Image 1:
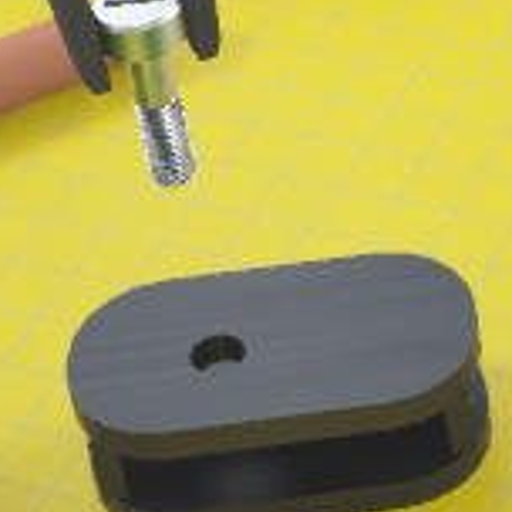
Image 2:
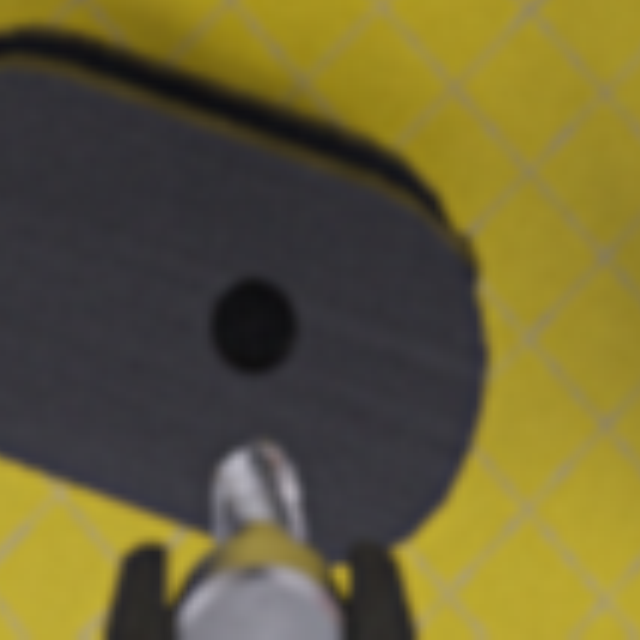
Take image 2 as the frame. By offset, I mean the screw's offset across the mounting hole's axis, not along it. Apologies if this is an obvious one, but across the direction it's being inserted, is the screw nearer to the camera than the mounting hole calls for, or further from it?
further
